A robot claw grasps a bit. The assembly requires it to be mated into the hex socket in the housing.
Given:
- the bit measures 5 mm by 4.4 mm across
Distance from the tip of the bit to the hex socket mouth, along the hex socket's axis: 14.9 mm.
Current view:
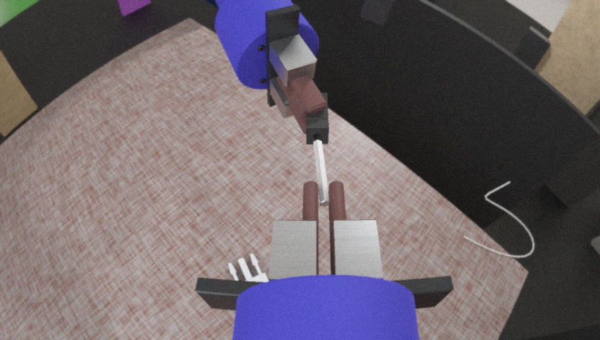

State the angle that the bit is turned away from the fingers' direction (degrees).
5 degrees
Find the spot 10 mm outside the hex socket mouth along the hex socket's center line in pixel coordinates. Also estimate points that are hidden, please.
(317, 149)
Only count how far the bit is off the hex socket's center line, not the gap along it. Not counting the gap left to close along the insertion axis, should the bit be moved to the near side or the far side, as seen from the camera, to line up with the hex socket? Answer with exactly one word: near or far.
far
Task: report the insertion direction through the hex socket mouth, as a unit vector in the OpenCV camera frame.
[0.02, -0.81, 0.59]
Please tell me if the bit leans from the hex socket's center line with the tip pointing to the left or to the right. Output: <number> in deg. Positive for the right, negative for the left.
-4
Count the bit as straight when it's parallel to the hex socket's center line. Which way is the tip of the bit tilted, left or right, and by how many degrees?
Left, 4 degrees
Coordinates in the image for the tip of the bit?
(317, 142)
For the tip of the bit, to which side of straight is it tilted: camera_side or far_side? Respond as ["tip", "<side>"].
["tip", "far_side"]
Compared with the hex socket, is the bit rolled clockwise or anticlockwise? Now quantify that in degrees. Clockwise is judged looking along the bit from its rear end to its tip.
Can't tell exactly from this view: probably between 9 degrees clockwise and 32 degrees anticlockwise. I'd look again from closer, or from another side.
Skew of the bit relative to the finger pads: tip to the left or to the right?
left
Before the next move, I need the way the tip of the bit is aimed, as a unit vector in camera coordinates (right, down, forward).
[-0.05, -0.76, 0.65]
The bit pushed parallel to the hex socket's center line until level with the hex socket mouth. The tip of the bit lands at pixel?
(317, 122)
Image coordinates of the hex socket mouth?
(317, 136)
